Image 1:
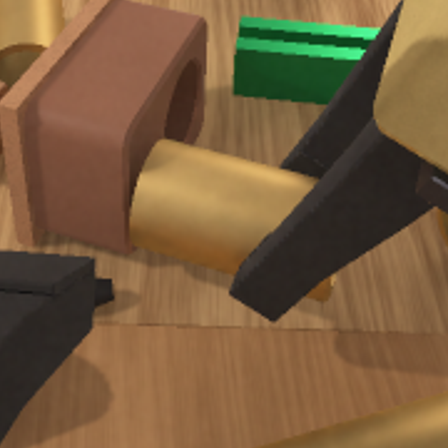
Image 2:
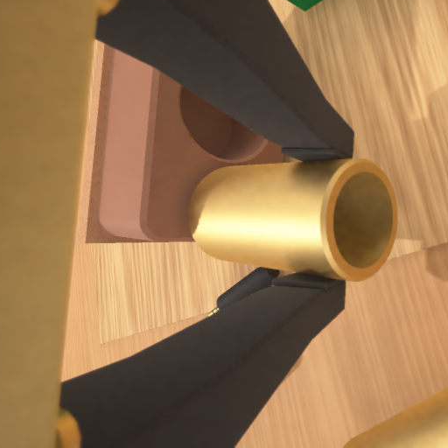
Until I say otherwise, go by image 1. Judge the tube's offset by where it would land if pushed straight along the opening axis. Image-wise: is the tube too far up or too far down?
Too far down
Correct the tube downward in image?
No
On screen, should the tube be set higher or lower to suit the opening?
higher
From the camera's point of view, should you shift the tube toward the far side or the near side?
The far side
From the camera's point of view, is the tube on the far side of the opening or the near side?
The near side
